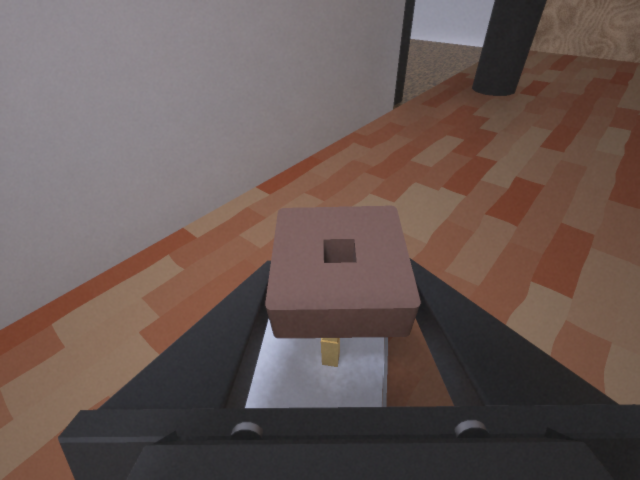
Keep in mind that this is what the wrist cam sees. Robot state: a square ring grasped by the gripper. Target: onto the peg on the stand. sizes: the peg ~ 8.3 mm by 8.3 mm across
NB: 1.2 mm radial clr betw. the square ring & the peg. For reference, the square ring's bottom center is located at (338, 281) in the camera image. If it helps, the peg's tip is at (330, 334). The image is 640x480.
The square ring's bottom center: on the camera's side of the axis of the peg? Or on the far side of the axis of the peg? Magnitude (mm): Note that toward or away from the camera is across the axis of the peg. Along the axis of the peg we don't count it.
Camera's side, 7 mm

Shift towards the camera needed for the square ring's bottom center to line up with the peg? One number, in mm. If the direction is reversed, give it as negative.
-7

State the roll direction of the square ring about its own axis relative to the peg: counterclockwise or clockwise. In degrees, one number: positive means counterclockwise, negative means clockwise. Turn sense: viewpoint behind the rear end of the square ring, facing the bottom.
+10

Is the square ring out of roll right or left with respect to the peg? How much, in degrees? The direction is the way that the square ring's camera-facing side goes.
Right, 10 deg

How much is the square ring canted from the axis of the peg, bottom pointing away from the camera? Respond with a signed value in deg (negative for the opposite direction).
+4

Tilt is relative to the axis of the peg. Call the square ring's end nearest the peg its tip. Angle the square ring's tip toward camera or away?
toward

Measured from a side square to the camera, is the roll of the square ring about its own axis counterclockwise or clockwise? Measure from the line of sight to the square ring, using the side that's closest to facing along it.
Counterclockwise
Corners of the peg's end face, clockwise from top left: (324, 326), (339, 328), (337, 342), (321, 339)
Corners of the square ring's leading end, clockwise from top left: (283, 239), (390, 237), (411, 337), (272, 339)
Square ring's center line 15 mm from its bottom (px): (339, 255)
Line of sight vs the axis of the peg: 32 deg
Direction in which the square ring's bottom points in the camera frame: [0.03, 0.70, 0.71]
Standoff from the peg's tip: 46 mm
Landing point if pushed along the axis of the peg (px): (338, 346)
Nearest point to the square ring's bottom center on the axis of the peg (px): (329, 269)
